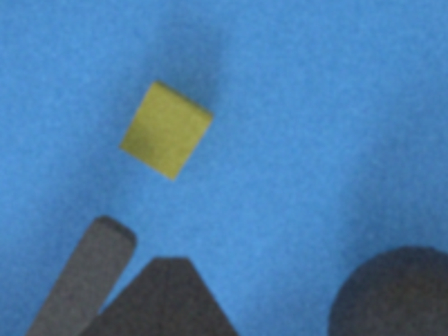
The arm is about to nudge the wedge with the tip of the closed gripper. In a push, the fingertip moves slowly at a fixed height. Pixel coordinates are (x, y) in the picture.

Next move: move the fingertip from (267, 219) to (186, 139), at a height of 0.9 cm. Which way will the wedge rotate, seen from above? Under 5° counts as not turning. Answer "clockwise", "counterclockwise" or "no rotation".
no rotation
